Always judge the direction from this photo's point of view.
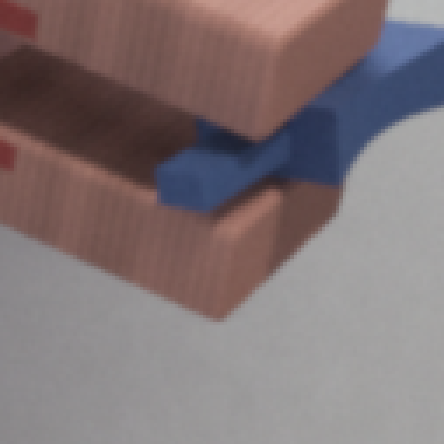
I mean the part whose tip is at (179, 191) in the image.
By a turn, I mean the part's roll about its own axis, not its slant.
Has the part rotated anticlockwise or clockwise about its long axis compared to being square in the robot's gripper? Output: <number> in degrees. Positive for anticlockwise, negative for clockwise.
17
